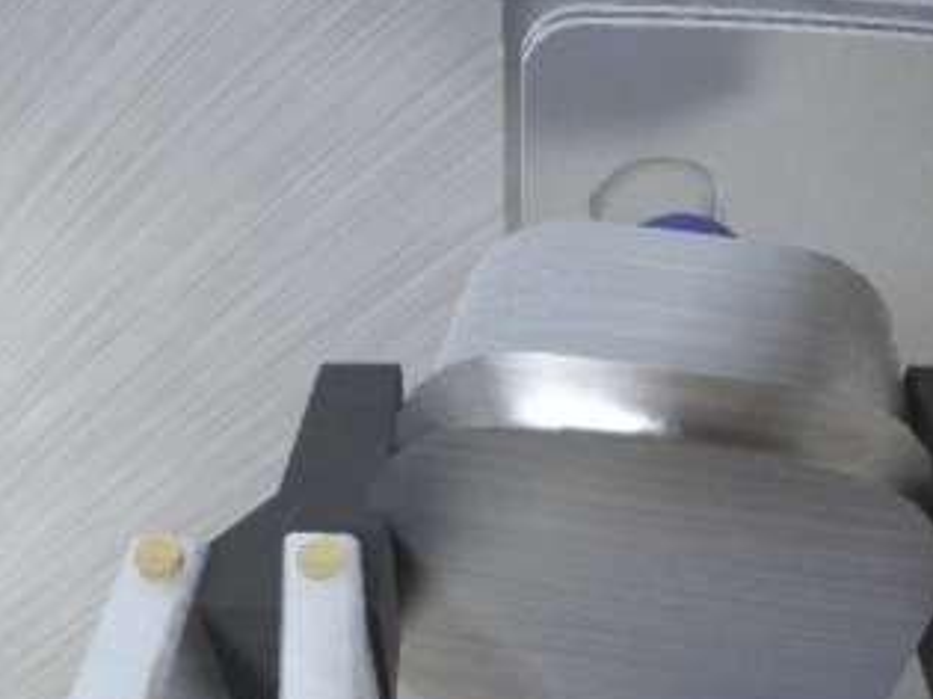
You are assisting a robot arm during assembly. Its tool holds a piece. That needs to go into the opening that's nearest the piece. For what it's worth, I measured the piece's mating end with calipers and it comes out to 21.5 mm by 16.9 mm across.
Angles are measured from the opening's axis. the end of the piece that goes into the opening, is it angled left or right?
right

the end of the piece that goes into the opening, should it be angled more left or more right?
left

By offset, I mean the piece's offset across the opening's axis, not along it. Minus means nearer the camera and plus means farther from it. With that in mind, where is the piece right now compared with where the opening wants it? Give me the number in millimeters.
-8 mm

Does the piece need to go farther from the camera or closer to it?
Farther from the camera, by 8 mm.

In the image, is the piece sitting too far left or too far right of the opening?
Right

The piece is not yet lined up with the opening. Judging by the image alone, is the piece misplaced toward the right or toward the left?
Toward the right

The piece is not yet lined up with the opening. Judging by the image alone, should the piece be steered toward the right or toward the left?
Toward the left
